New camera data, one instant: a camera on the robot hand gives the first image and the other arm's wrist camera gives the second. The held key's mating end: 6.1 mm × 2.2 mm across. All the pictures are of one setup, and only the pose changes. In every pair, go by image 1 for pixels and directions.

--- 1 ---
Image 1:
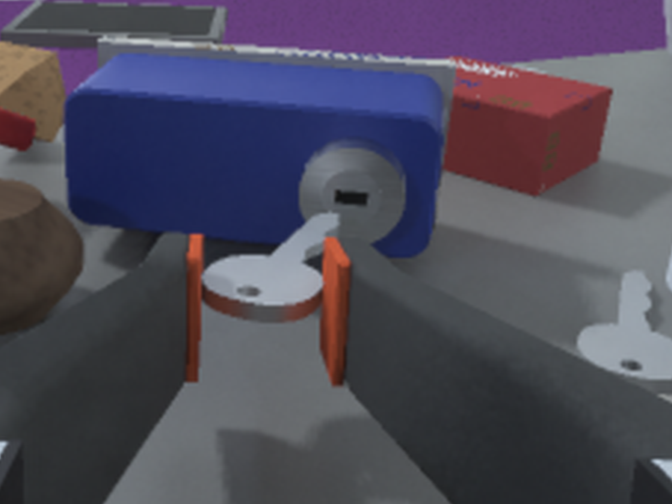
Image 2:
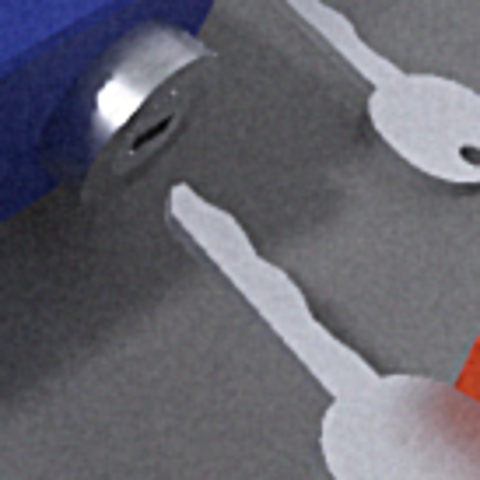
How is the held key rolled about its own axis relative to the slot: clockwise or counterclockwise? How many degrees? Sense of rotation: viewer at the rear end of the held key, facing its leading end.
0.0°
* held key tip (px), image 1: x=334, y=218
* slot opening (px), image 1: x=351, y=198

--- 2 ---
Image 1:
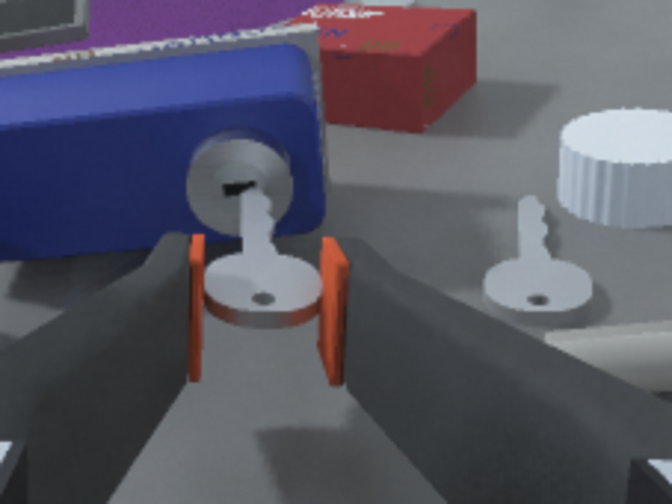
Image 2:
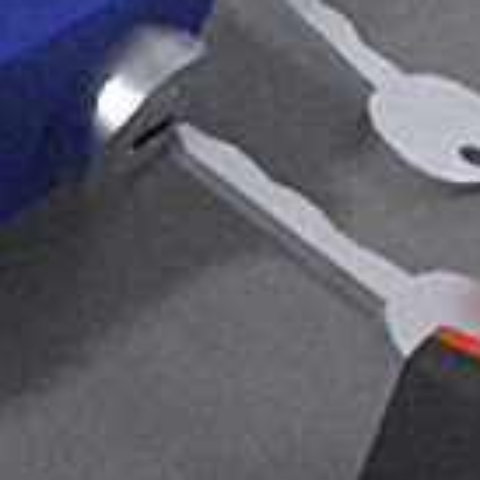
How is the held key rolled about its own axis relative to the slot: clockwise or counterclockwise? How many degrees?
clockwise, 8.5°
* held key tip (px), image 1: x=255, y=192
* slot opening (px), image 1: x=239, y=188

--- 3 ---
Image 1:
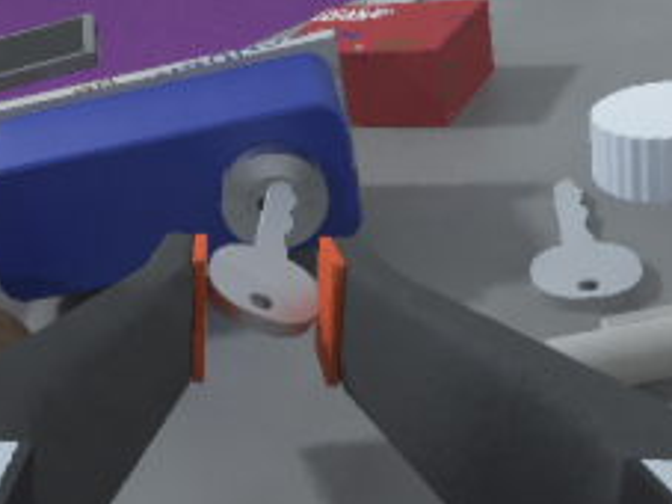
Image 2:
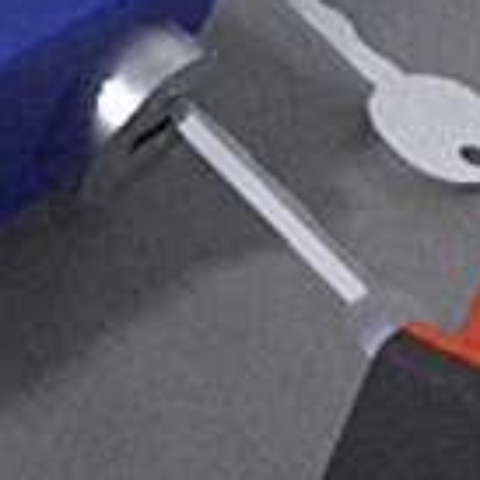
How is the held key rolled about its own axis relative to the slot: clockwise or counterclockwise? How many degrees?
clockwise, 32.0°
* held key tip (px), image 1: x=285, y=187
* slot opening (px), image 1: x=274, y=202

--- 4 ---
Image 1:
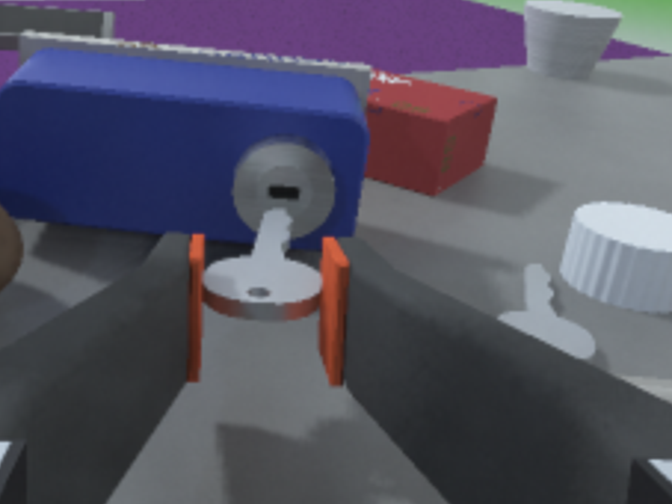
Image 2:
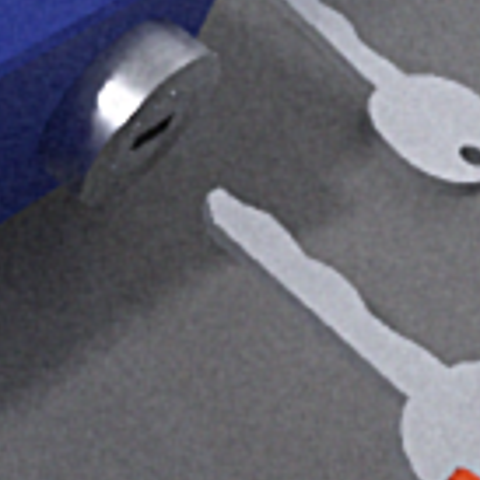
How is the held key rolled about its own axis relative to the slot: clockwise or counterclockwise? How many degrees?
counterclockwise, 3.8°
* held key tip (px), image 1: x=280, y=214
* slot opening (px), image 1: x=283, y=192
